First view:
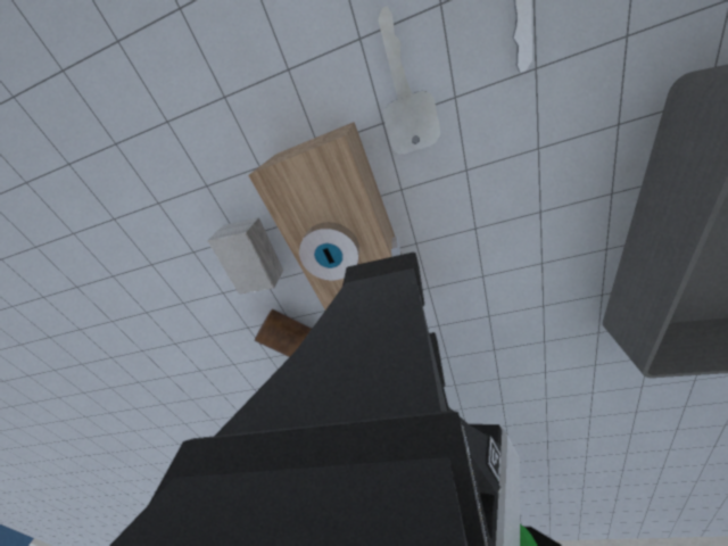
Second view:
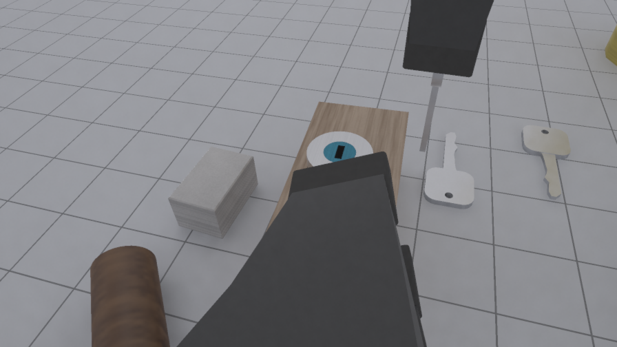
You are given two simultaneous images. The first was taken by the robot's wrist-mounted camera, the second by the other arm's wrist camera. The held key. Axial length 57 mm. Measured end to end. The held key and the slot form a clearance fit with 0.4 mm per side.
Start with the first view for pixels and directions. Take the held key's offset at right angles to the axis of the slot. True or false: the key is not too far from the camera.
True
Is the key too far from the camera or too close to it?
Too close to the camera, by 16.9 mm.
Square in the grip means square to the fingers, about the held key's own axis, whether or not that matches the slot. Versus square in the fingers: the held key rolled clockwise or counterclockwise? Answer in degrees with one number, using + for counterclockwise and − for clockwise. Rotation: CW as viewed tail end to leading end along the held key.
0
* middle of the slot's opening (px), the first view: [328, 255]
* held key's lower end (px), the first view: [395, 239]
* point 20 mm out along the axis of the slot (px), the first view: [320, 281]
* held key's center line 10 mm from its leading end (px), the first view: [395, 251]
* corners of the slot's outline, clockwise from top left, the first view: [321, 249], [327, 247], [335, 262], [329, 264]
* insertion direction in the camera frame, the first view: [0.07, -0.56, 0.83]
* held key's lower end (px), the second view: [422, 149]
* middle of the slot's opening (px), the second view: [339, 152]
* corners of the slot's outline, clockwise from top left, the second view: [338, 145], [345, 146], [341, 159], [334, 158]
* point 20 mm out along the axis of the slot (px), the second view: [340, 111]
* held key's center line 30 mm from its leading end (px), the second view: [436, 82]
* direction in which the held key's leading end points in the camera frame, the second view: [0.03, 0.72, 0.69]
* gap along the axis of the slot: 5.9 mm
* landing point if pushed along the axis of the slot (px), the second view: [420, 161]
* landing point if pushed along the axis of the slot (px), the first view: [395, 233]
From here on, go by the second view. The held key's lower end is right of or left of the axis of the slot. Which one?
right
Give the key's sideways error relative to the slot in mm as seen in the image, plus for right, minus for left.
+32.2 mm
